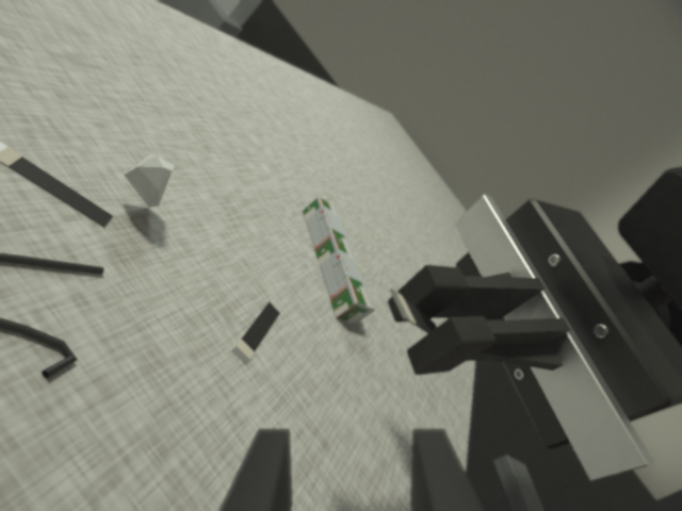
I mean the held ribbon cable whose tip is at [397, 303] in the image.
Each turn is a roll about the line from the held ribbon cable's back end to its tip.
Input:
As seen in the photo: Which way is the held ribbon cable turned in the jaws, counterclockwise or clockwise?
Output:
Counterclockwise
